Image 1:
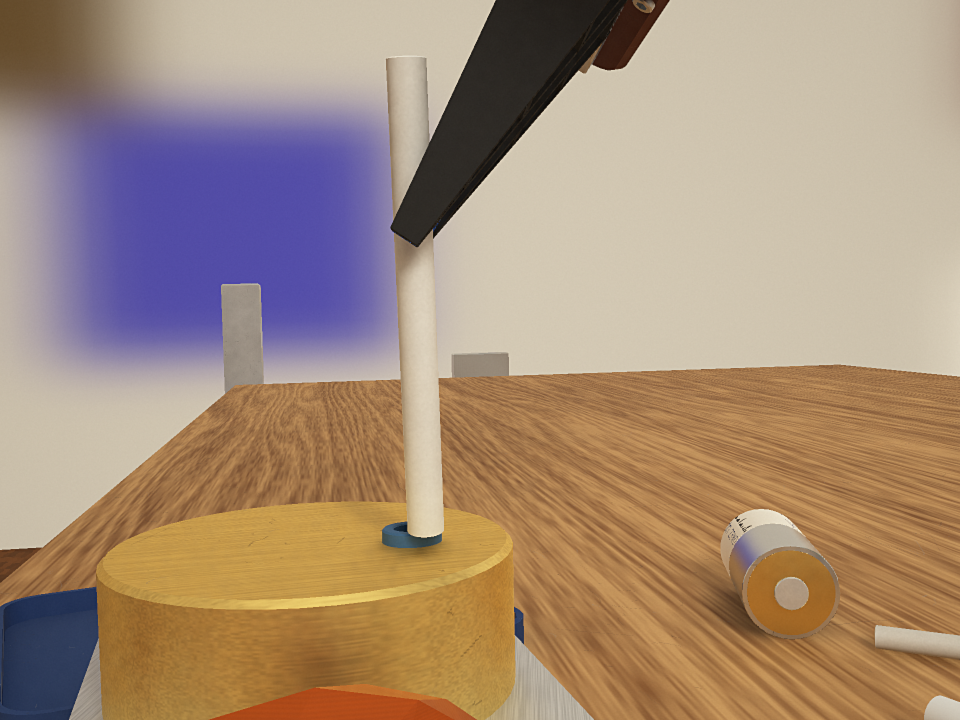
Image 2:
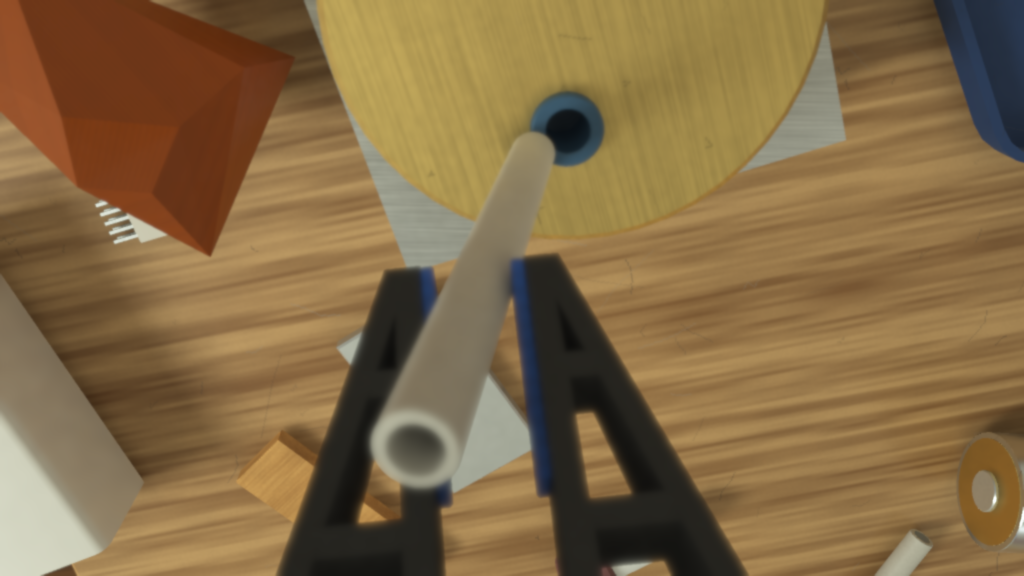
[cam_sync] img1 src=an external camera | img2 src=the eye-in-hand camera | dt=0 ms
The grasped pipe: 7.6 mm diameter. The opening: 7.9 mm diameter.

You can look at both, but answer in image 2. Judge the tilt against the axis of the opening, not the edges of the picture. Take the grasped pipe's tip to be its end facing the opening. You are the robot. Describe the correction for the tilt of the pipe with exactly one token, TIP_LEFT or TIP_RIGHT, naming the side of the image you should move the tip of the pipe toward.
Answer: TIP_LEFT
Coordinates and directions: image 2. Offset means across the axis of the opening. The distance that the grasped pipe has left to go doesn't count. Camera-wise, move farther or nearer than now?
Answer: Nearer
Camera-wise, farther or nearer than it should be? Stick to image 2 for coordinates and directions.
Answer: Farther
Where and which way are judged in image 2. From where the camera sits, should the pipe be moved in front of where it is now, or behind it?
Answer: in front
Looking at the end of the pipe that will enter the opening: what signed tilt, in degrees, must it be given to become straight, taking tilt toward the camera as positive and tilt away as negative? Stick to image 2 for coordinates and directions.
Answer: 3°
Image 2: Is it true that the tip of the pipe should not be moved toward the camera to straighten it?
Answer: No
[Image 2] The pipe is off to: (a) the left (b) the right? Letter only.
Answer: a
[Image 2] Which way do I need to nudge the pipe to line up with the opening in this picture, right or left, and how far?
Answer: Right, 6.9 mm
